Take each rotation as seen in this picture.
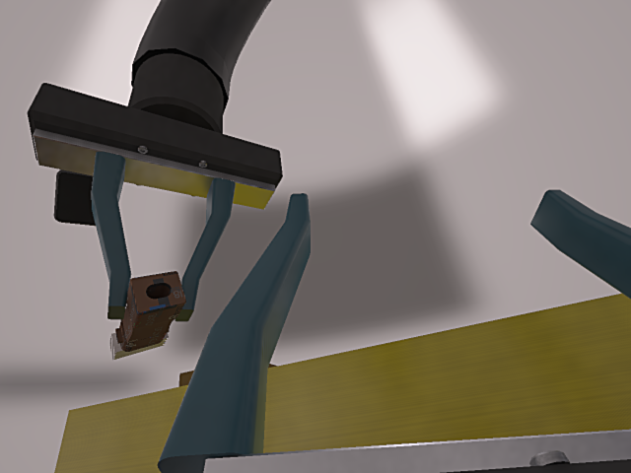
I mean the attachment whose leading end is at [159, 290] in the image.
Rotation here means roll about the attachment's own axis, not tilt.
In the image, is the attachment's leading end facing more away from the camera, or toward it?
Toward

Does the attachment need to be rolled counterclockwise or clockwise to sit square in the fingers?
Clockwise

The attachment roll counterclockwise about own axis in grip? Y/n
Yes
